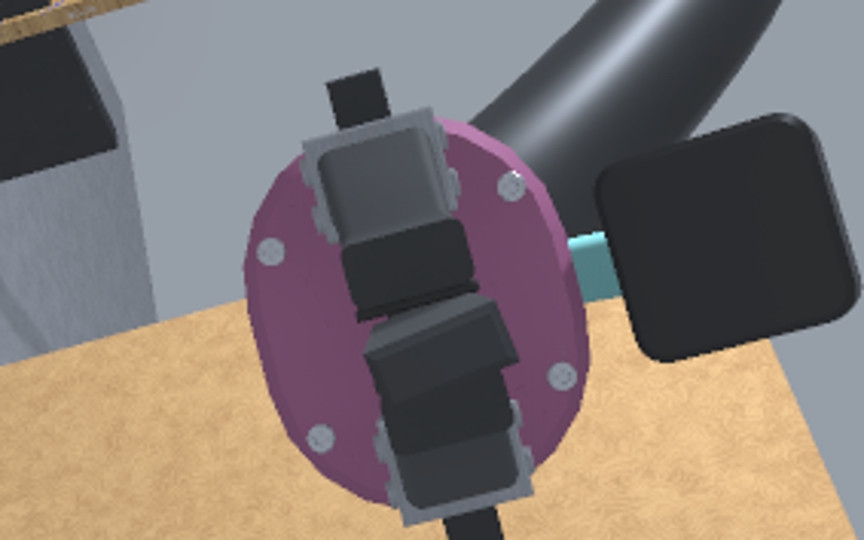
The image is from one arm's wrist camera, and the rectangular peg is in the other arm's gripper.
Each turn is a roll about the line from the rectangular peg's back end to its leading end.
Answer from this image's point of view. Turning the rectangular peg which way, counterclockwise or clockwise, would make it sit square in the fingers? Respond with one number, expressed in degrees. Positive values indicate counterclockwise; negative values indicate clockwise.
-8
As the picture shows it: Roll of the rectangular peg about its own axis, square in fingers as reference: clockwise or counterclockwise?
Counterclockwise
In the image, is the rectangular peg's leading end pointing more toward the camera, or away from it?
Toward
